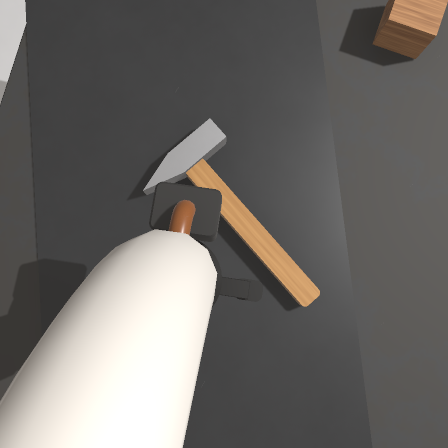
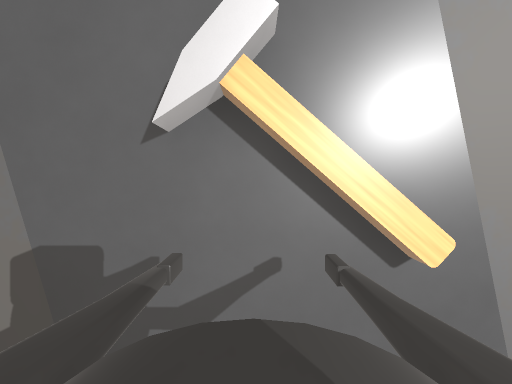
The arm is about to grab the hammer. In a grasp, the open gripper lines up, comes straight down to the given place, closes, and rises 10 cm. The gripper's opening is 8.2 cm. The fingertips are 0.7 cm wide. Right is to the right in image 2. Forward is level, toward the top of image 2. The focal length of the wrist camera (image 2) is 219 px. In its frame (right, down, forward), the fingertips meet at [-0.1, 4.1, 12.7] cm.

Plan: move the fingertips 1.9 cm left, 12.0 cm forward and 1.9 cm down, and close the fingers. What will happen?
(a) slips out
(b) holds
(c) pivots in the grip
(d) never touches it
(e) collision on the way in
b

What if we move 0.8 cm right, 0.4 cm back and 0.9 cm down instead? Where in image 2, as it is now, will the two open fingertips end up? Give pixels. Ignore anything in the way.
[199, 262] and [332, 263]

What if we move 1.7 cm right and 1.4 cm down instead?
[216, 253] and [344, 254]

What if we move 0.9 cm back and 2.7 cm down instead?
[195, 260] and [312, 260]

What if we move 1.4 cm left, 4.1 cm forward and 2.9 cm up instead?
[126, 193] and [314, 194]

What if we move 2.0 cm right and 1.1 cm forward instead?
[216, 243] and [359, 244]

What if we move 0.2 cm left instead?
[180, 261] and [322, 262]
